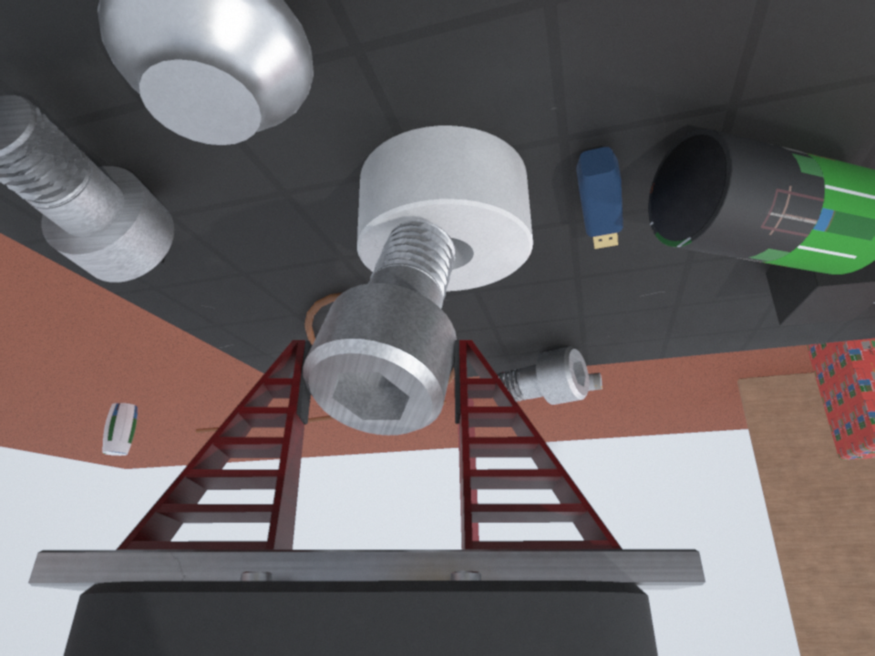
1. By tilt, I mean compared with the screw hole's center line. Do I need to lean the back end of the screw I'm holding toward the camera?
No.
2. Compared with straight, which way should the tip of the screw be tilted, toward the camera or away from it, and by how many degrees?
Toward the camera, 23°
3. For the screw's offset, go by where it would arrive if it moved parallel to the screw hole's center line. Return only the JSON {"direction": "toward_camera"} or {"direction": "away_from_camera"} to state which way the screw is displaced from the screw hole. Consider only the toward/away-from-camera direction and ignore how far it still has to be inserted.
{"direction": "toward_camera"}
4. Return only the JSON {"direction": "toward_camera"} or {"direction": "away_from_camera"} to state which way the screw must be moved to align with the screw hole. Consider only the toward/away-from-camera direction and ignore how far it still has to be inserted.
{"direction": "away_from_camera"}
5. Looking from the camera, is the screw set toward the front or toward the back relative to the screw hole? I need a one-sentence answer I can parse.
It is set toward the front.
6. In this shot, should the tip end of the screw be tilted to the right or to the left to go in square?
It should be tilted to the left.
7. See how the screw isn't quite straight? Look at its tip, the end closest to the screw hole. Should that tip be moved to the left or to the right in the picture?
Left
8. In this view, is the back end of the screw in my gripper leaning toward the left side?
Yes
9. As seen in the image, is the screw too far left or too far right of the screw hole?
Too far left
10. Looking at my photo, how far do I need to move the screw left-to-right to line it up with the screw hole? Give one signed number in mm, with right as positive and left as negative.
+5 mm
